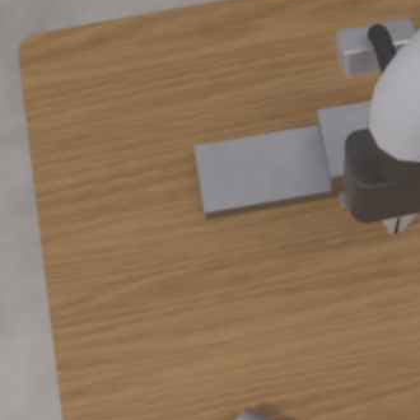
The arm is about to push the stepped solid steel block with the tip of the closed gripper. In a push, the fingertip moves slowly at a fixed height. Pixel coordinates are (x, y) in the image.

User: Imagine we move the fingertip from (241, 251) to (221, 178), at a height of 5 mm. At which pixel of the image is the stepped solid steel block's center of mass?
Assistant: (312, 159)

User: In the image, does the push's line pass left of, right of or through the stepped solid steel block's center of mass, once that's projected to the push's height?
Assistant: Left of it

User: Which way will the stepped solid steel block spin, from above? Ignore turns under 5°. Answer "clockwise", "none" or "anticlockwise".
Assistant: clockwise
